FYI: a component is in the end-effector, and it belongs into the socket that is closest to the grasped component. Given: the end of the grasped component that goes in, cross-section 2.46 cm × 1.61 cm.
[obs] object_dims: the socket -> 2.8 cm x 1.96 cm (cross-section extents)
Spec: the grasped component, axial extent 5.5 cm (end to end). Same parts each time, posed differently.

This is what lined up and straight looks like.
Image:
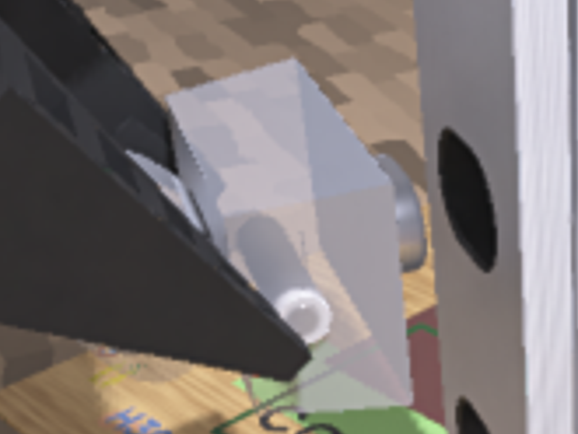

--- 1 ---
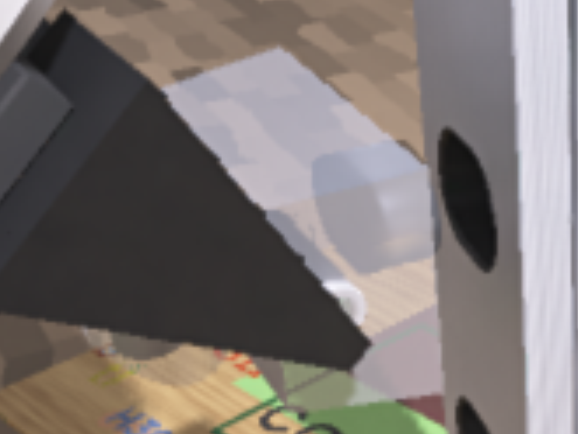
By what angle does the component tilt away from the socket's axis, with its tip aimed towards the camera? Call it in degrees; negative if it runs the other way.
-7

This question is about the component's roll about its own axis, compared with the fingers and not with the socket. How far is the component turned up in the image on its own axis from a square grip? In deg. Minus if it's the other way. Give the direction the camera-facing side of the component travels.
0
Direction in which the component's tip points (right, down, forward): [0.86, -0.28, 0.43]

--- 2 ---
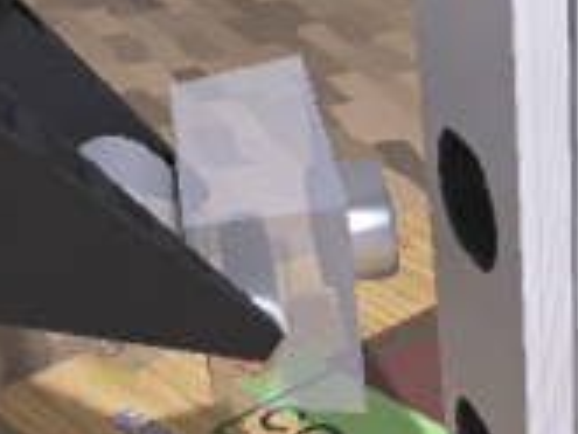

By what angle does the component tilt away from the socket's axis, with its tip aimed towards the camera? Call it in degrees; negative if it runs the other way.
6

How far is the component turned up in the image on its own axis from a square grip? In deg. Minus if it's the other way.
-7
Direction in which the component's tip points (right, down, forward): [0.96, -0.15, 0.24]

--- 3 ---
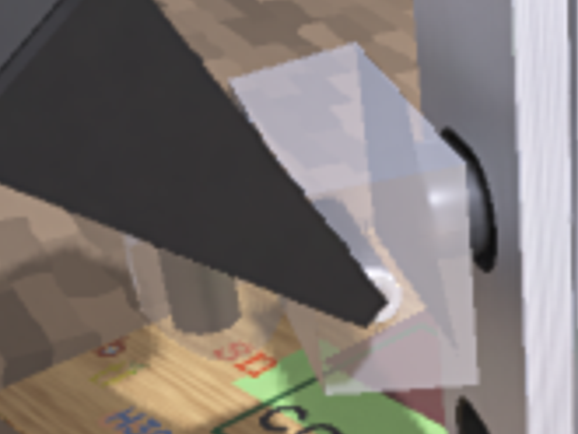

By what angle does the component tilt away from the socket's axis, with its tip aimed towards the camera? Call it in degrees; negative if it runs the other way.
0

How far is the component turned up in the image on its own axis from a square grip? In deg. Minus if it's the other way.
-8
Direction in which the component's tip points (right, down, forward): [0.92, -0.22, 0.33]

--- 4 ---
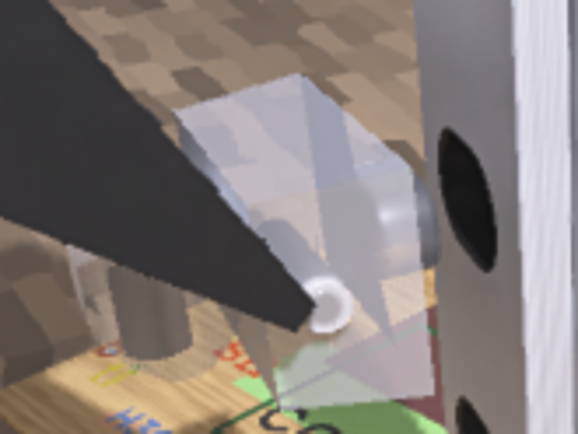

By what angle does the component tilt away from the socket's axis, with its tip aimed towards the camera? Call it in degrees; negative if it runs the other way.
-3

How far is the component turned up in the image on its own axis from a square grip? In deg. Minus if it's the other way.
-9
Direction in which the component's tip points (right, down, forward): [0.90, -0.24, 0.37]

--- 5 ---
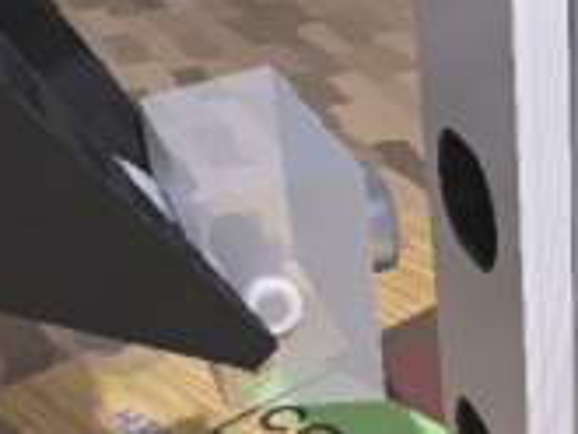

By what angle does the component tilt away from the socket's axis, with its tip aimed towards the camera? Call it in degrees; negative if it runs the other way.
-1

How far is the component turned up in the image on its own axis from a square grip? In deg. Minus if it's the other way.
3
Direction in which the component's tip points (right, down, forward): [0.91, -0.21, 0.35]

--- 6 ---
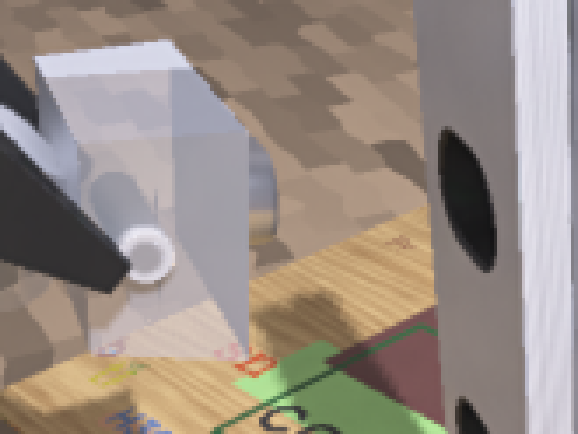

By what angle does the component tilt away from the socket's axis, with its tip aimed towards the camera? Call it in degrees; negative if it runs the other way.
-6

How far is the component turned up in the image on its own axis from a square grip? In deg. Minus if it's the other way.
-4
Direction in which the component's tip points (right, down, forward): [0.89, -0.11, 0.44]

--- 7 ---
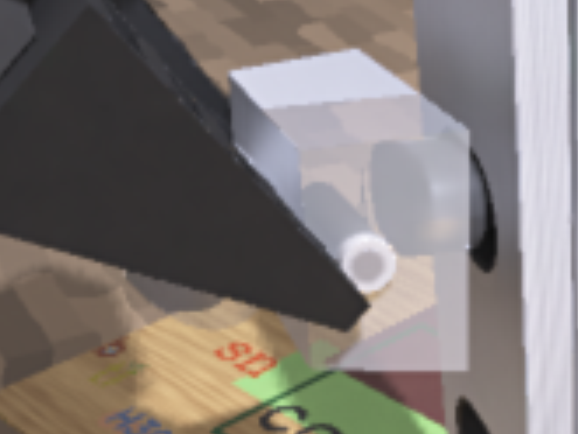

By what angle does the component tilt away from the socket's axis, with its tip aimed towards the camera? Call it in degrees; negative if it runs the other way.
-3

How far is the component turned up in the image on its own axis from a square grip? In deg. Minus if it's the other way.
4
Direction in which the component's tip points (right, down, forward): [0.91, -0.14, 0.38]
